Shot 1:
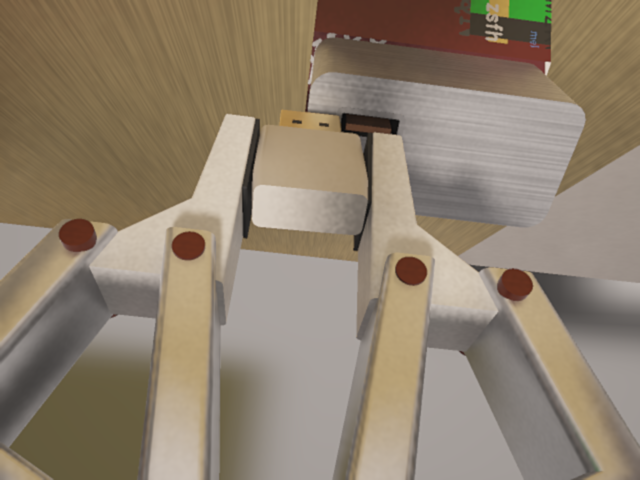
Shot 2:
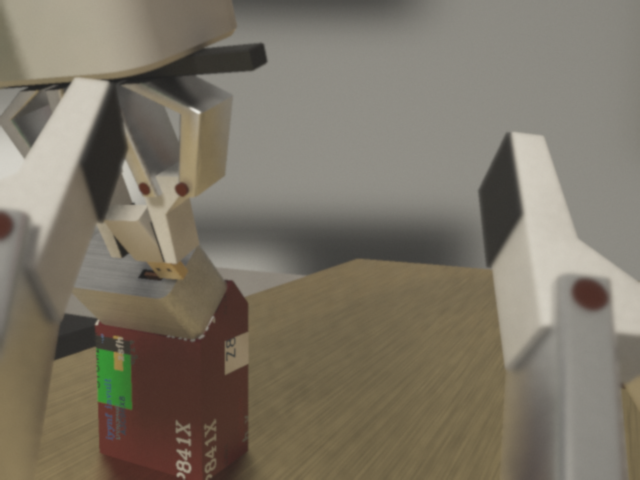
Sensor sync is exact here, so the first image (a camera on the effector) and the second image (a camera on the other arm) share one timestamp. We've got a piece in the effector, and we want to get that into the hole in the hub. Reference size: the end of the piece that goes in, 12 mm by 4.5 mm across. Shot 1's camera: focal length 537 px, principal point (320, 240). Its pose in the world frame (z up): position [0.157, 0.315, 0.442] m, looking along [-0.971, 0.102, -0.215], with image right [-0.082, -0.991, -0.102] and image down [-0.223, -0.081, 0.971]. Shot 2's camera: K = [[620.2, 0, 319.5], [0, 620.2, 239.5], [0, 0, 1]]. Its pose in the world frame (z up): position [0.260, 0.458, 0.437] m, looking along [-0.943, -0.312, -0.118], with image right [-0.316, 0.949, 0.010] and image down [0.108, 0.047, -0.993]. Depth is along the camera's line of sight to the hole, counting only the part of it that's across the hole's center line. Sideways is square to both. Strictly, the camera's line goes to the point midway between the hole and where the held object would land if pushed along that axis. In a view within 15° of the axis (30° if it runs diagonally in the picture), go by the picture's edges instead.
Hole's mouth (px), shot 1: (369, 126)
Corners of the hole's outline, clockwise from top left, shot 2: (143, 268), (167, 271), (161, 281), (137, 278)
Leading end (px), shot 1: (309, 122)
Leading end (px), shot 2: (174, 274)
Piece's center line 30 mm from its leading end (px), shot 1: (309, 196)
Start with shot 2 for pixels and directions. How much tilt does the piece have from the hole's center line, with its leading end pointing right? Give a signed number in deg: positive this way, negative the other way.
+1
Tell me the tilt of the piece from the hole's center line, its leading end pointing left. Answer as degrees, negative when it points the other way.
-1
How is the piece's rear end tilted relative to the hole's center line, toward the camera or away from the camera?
Away
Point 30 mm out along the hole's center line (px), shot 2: (111, 224)
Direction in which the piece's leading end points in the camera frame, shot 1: [-0.02, -0.57, 0.82]
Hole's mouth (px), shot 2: (152, 275)
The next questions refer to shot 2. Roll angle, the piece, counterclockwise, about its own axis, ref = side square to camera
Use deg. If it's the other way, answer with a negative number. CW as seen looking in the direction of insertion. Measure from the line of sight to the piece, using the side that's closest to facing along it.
+33
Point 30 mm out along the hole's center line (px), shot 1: (378, 196)
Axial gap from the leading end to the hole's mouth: 2 mm
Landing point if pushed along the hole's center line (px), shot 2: (177, 278)
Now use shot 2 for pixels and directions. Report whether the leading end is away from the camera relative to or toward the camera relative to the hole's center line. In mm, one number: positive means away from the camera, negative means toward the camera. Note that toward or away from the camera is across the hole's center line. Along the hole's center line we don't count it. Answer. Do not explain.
-11
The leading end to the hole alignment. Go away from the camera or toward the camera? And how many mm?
Away, 11 mm
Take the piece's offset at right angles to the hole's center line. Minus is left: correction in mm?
-7 mm
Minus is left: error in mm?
7 mm
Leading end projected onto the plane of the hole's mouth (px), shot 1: (309, 118)
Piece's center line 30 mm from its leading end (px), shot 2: (131, 221)
